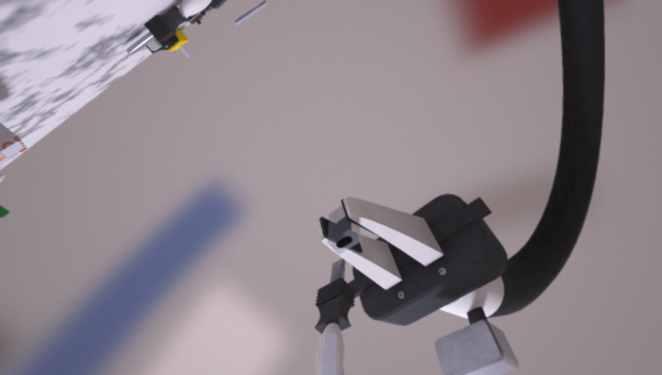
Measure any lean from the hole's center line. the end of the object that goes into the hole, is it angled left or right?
right
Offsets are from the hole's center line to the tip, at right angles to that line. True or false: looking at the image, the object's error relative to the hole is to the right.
False
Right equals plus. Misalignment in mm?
-3.0 mm
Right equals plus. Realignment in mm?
3.0 mm
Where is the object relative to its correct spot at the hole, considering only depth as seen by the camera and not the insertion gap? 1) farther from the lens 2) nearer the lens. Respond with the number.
1
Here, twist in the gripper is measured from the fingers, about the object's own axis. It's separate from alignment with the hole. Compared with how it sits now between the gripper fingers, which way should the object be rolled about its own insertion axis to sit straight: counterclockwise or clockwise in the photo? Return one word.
clockwise
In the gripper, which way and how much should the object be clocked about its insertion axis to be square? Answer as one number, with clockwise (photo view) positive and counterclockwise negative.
30.9°
